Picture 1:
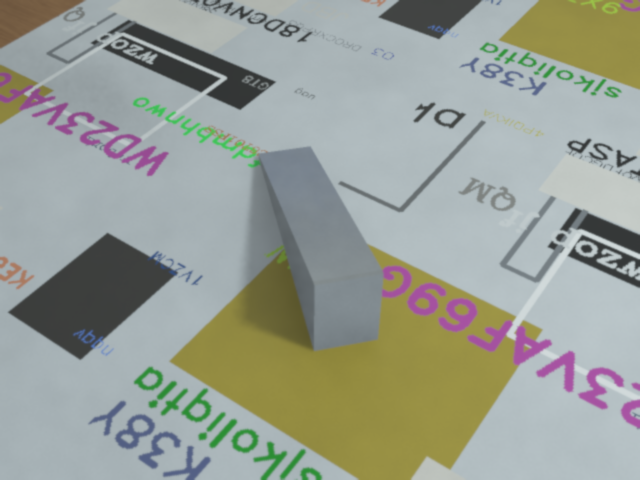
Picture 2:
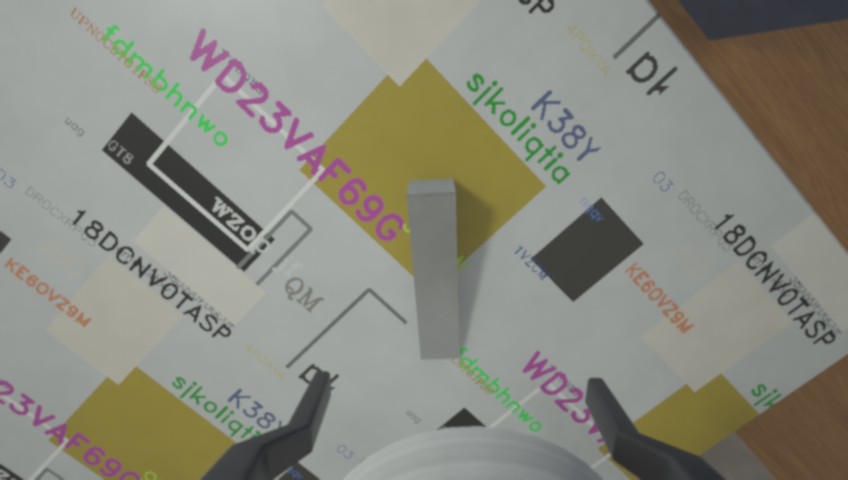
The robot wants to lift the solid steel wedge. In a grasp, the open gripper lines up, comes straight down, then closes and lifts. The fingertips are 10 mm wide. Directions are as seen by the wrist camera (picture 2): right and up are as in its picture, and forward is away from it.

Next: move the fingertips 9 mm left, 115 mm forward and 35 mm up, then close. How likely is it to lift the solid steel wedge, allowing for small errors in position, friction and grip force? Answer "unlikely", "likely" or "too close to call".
too close to call

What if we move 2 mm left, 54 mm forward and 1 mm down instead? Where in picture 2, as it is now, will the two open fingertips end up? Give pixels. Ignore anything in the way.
(350, 352) and (542, 356)
